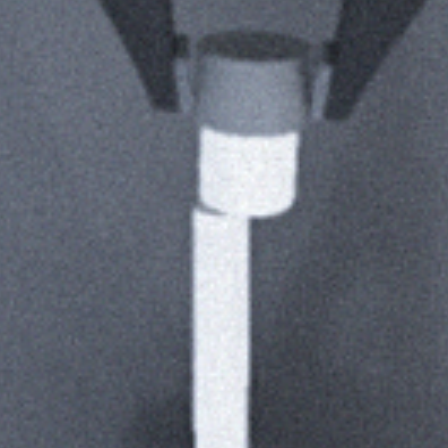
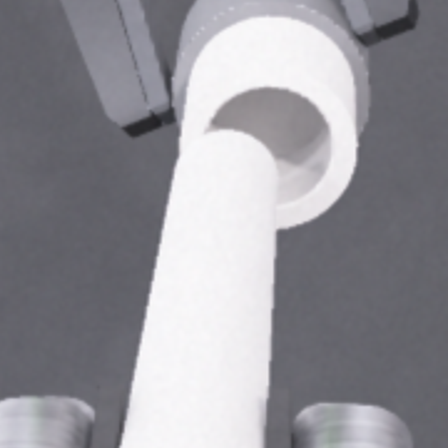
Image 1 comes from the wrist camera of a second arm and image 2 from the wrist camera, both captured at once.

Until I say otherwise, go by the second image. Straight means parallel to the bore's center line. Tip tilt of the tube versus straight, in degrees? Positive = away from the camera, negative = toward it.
+6°

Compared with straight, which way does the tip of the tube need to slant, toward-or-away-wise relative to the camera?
Toward the camera

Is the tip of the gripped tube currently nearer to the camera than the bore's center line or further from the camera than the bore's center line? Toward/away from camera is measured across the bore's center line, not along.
further

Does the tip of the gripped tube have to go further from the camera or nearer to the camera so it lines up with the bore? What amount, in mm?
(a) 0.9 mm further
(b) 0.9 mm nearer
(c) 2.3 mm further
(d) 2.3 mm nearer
d
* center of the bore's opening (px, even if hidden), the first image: (246, 195)
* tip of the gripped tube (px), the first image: (220, 207)
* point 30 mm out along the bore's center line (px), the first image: (238, 351)
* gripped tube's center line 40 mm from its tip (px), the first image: (221, 421)
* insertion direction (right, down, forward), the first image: [0.02, -0.95, -0.32]
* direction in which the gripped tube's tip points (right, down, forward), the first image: [-0.01, -0.97, -0.22]
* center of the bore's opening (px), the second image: (268, 148)
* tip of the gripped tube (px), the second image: (226, 180)
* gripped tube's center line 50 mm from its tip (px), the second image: (201, 381)
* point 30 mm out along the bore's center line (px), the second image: (260, 288)
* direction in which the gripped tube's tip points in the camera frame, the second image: [-0.08, -0.22, 0.97]
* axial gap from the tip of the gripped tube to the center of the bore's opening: 2.6 mm
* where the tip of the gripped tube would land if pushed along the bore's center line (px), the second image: (227, 169)
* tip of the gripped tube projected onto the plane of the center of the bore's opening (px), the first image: (221, 192)

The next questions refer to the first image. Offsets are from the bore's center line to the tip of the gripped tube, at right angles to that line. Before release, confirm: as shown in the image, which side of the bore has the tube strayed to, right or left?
Left

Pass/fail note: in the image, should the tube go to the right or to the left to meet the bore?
To the right

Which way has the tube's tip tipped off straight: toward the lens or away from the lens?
Away from the lens, by 6°.

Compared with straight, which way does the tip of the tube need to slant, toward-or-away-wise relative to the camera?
Toward the camera
